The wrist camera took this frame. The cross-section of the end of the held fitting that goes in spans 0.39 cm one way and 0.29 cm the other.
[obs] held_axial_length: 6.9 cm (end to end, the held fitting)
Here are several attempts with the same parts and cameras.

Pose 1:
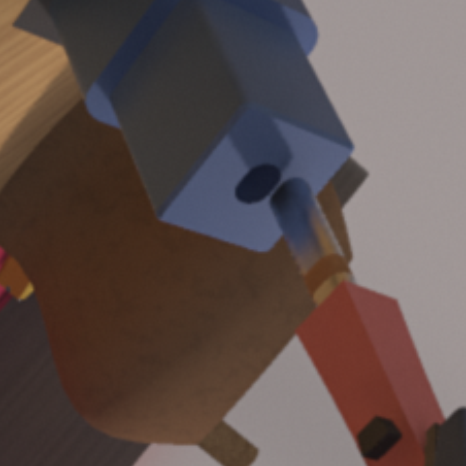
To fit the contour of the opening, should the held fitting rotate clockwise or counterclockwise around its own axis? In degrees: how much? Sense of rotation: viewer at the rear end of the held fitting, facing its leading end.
counterclockwise, 2°
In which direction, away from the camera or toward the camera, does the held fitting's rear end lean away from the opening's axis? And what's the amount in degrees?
0°
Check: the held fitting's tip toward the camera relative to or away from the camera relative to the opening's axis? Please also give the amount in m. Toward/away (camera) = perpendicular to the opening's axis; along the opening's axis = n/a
away, 0.001 m
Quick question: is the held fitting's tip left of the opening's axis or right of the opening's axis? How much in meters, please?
right, 0.002 m
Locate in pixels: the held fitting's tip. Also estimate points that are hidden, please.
(288, 193)
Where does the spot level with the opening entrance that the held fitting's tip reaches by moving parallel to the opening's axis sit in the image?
(284, 184)
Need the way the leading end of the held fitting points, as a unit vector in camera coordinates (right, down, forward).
[-0.38, -0.76, 0.53]
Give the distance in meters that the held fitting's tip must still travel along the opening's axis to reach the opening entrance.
0.001 m

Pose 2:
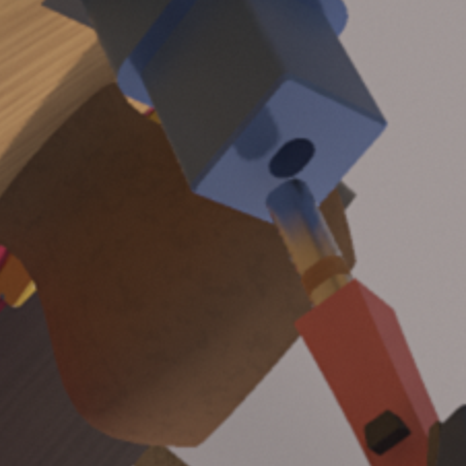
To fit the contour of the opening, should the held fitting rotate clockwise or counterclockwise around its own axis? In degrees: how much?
counterclockwise, 15°
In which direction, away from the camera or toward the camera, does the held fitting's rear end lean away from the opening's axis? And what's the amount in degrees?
away, 1°
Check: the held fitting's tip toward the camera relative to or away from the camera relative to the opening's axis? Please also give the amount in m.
away, 0.001 m
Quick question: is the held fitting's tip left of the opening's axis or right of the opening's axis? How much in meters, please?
left, 0.002 m
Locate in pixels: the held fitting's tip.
(286, 194)
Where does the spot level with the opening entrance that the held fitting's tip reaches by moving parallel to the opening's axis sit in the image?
(278, 179)
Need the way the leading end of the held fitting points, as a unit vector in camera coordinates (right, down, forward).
[-0.38, -0.76, 0.53]
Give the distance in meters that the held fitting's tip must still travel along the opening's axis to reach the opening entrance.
0.002 m

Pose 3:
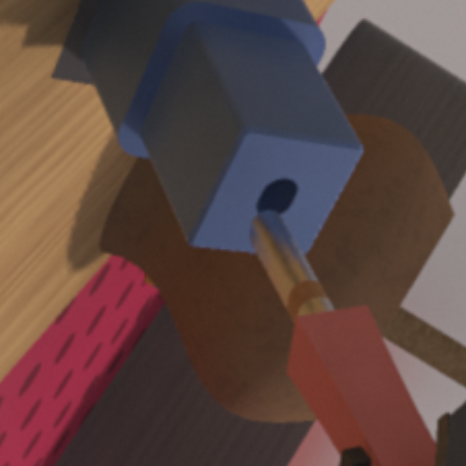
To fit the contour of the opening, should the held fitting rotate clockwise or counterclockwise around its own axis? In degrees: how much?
clockwise, 17°
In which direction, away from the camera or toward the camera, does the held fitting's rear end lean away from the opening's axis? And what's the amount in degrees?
toward, 2°
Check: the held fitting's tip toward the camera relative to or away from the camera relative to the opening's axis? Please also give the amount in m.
toward, 0.002 m
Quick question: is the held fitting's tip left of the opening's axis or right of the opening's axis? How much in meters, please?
left, 0.002 m
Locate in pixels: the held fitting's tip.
(264, 227)
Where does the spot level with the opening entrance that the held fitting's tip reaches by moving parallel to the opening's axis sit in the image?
(248, 194)
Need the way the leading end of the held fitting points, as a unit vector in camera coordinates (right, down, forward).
[-0.42, -0.70, 0.57]
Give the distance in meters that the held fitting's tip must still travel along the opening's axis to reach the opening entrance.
0.004 m

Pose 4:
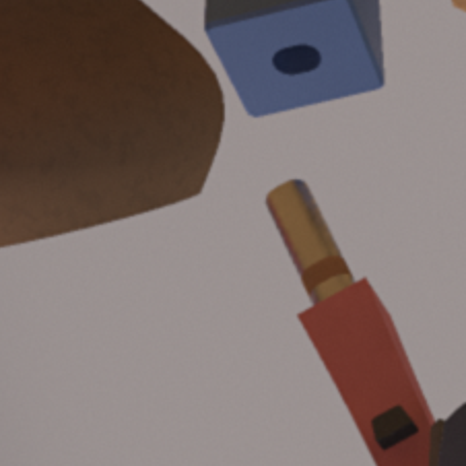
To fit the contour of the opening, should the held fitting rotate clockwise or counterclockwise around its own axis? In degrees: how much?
clockwise, 4°
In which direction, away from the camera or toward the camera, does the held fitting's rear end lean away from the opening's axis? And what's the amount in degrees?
toward, 4°
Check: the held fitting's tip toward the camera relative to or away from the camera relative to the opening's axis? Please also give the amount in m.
toward, 0.001 m
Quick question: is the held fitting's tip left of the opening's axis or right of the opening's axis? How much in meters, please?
left, 0.001 m
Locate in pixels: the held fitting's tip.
(286, 194)
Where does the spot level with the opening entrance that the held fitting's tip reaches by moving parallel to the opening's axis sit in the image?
(284, 52)
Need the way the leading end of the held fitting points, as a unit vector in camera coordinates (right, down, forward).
[-0.38, -0.76, 0.53]
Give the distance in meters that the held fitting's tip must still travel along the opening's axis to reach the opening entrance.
0.017 m

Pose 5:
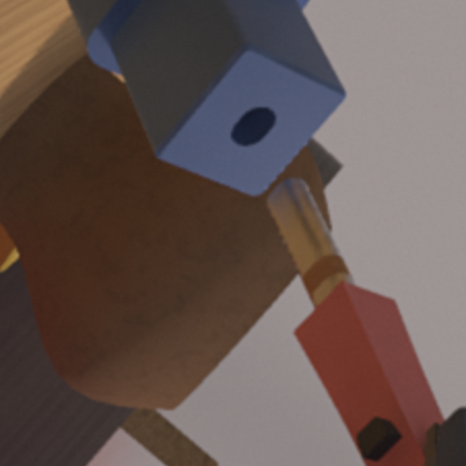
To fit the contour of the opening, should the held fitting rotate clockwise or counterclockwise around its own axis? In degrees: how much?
0°
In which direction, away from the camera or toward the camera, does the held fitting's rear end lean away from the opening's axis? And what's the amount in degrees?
0°
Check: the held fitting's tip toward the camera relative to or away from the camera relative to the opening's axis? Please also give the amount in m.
0.000 m
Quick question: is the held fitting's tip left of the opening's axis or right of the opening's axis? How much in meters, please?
0.000 m
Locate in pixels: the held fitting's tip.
(286, 194)
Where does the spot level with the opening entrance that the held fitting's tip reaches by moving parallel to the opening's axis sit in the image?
(253, 126)
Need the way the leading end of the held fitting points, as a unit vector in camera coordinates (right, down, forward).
[-0.38, -0.76, 0.53]
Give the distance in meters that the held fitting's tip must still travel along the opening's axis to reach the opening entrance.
0.009 m

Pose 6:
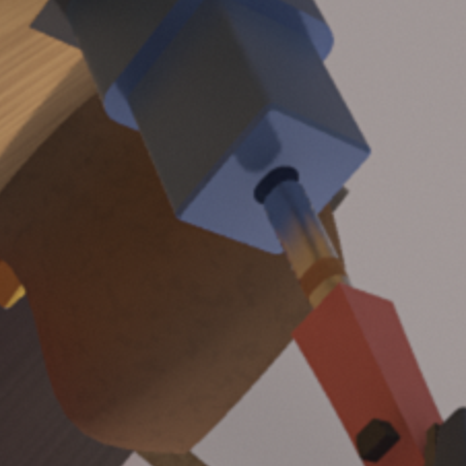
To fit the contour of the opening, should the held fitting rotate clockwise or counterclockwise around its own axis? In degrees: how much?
0°
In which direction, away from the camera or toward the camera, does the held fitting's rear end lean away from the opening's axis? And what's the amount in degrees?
0°
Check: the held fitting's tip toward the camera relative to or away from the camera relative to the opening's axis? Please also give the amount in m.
0.000 m
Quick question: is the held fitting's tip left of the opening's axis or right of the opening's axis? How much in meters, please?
0.000 m
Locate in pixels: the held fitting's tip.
(282, 196)
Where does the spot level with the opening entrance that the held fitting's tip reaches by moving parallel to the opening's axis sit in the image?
(276, 184)
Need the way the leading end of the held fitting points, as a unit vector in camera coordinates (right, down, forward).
[-0.39, -0.75, 0.53]
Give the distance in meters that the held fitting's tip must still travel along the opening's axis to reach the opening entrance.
0.002 m

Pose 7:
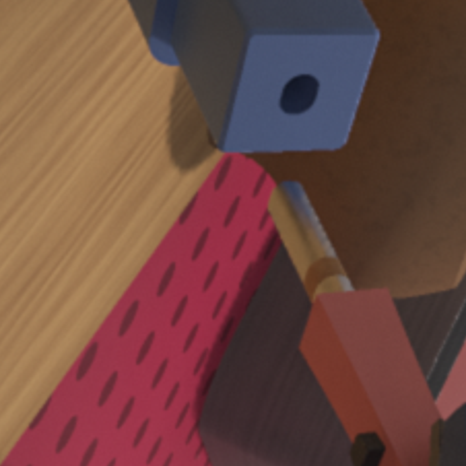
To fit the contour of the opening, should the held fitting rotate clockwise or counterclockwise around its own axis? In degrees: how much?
0°
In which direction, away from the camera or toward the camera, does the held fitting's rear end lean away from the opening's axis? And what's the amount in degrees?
0°
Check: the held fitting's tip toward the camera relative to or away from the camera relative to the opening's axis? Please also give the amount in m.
0.000 m
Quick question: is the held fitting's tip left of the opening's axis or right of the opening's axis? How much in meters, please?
left, 0.005 m
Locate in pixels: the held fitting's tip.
(284, 197)
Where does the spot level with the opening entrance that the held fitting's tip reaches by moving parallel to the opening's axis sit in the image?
(249, 123)
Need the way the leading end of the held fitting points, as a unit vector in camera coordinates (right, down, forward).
[-0.39, -0.75, 0.53]
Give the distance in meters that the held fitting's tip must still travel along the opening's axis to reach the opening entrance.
0.009 m

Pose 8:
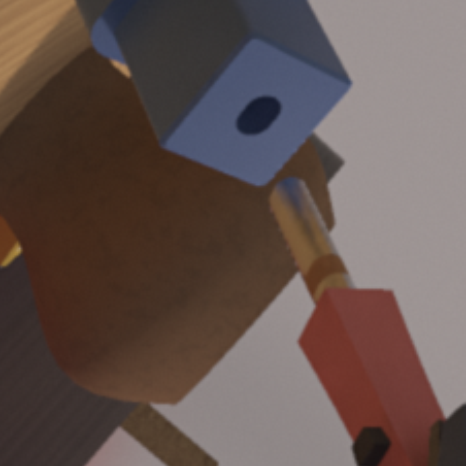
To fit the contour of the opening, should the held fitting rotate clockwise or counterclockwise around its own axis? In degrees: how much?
clockwise, 18°
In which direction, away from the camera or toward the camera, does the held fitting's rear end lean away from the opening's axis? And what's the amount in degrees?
0°
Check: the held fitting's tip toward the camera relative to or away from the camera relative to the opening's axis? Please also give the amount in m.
away, 0.001 m
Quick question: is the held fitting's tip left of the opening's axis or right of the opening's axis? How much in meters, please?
left, 0.001 m
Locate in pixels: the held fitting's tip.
(286, 194)
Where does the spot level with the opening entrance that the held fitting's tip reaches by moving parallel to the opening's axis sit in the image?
(253, 127)
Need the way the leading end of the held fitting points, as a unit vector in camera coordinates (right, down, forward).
[-0.38, -0.76, 0.53]
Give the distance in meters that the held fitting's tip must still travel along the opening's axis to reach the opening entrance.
0.009 m
